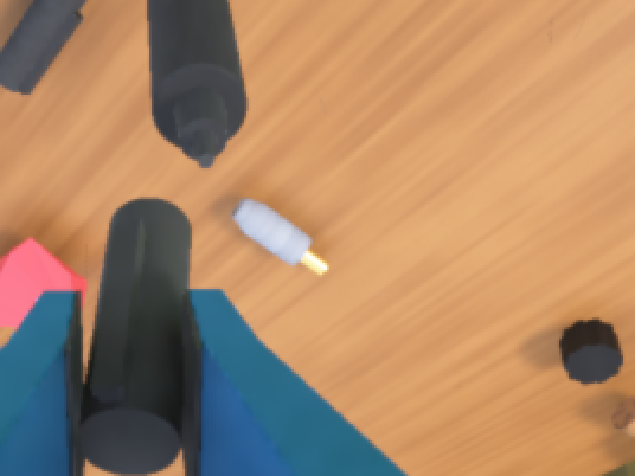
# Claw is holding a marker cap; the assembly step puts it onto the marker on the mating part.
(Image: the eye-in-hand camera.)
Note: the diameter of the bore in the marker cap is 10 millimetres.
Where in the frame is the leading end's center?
[150, 231]

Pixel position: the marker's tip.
[205, 161]

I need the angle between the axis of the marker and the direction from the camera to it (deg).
33°

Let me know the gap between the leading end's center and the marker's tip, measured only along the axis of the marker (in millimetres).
18.7 mm

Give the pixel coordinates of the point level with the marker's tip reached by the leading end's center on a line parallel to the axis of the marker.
[147, 161]

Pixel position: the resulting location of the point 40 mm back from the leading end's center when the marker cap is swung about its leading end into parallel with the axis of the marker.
[158, 436]

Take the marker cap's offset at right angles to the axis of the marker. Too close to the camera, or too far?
Too close.

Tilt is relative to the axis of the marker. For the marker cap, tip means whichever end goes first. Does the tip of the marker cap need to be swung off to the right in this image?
No.

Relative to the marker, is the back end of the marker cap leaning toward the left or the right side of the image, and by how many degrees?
Toward the left side, 5 degrees

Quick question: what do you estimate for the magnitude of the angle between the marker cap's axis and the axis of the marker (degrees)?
5°

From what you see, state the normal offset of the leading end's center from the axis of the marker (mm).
9.4 mm
